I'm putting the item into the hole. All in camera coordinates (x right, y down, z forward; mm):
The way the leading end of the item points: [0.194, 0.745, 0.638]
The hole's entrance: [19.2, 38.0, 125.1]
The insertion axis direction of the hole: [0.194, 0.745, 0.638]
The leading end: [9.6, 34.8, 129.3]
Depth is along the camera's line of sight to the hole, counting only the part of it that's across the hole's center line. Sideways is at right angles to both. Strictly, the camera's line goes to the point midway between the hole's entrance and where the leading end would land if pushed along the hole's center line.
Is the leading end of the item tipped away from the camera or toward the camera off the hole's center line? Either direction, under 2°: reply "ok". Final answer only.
ok

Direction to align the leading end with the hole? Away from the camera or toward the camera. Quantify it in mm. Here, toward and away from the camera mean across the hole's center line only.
6 mm toward

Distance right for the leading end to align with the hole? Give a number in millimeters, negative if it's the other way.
9
